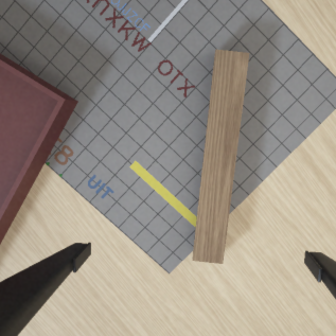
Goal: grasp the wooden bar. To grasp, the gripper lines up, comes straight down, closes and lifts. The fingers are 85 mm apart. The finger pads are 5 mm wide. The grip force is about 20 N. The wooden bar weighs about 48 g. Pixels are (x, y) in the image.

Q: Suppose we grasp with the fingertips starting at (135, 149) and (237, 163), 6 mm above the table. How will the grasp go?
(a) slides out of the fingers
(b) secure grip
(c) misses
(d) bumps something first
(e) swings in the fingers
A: b
